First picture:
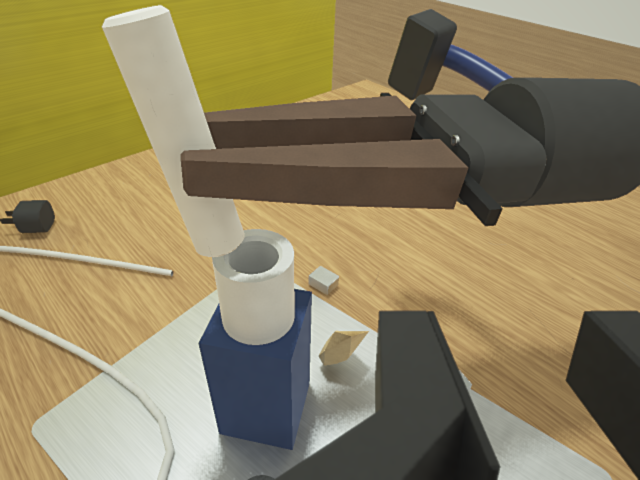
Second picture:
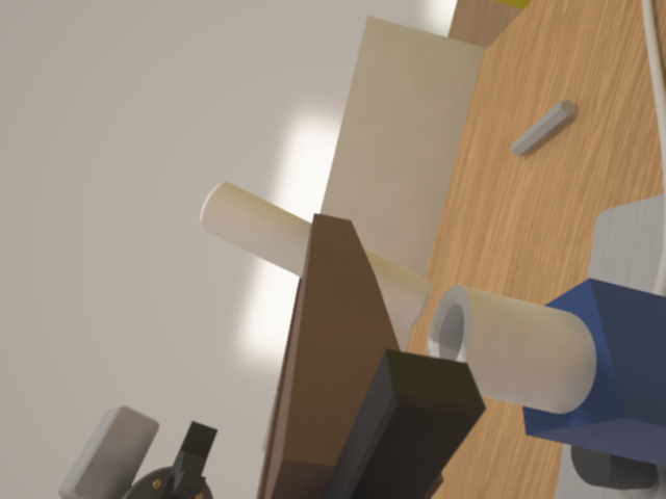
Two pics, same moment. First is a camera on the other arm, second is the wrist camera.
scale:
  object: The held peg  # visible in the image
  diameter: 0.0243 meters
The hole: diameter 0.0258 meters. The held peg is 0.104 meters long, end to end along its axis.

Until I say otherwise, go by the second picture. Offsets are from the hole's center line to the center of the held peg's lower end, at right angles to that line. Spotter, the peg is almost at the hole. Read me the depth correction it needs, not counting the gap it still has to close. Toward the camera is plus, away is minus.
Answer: +12.2 mm

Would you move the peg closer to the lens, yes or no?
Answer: Yes

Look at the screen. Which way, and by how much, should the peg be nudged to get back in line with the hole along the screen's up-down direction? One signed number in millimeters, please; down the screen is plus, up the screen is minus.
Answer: +8.8 mm

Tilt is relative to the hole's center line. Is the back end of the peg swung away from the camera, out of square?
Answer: Yes

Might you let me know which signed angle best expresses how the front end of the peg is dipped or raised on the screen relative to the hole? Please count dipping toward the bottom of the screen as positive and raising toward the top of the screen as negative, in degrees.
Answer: +13°

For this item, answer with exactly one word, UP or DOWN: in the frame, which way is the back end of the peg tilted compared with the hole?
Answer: UP

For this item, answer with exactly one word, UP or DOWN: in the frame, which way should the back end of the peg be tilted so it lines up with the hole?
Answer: DOWN
